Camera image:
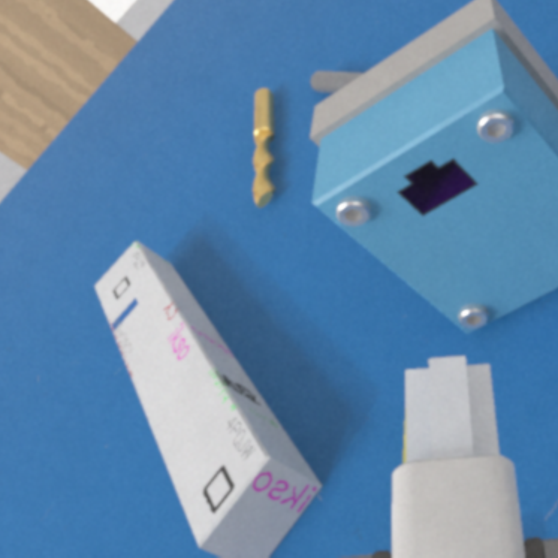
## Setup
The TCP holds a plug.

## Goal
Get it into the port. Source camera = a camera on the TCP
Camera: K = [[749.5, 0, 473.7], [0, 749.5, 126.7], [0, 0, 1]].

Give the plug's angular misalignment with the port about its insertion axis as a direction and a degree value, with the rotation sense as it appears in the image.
clockwise 34 deg

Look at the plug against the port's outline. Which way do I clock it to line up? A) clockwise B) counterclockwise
B
